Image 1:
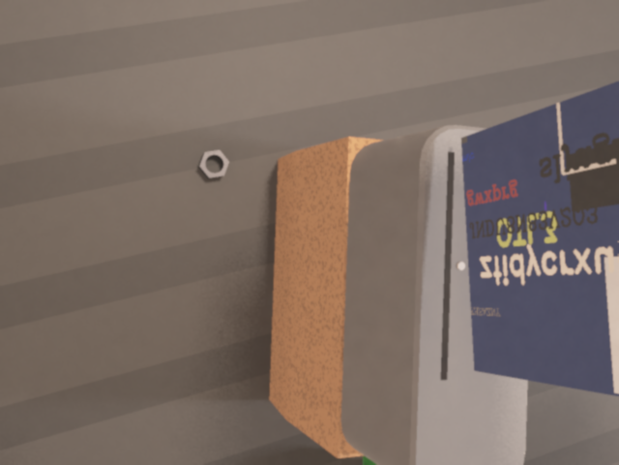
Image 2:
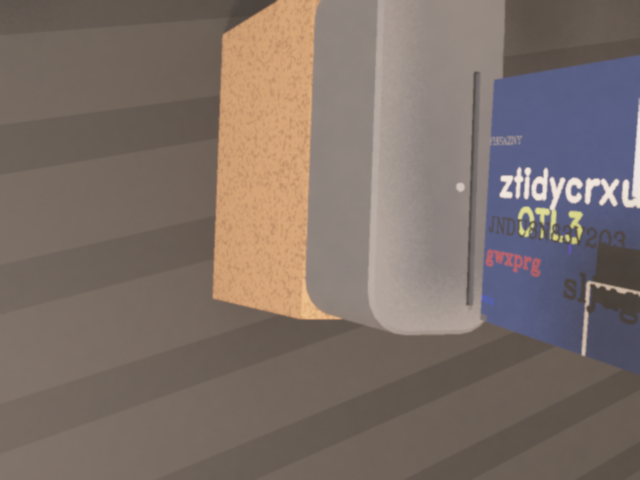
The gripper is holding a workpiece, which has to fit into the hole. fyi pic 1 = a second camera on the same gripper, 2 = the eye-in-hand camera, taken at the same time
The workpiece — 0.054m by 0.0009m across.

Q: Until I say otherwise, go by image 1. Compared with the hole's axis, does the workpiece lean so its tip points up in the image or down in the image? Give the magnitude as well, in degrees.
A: Down, 5 degrees
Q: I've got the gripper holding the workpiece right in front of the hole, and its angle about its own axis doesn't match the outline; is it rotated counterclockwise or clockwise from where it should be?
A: It's rotated 2° counterclockwise from where it should be.
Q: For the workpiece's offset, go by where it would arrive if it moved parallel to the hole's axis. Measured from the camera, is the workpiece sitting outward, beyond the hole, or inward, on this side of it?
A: Outward
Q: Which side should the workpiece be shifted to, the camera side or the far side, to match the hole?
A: The camera side, 0.7 mm.
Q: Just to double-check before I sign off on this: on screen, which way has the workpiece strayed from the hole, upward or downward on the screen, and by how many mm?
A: Upward, 3.5 mm
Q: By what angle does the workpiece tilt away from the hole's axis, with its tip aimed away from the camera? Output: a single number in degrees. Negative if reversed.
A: 1
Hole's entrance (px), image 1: (447, 265)
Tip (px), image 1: (468, 252)
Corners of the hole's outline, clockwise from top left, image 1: (447, 153), (454, 153), (447, 378), (440, 378)
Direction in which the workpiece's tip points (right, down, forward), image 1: [-0.37, 0.09, 0.92]
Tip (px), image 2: (488, 201)
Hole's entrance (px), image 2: (473, 188)
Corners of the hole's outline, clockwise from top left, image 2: (473, 73), (480, 74), (473, 303), (466, 303)
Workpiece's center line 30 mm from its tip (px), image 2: (587, 210)
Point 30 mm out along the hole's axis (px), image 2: (564, 179)
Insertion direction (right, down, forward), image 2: [-0.38, 0.00, 0.92]
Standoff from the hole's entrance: 0.70 cm
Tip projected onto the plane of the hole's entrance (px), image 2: (469, 202)
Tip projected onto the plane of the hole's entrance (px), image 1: (451, 251)
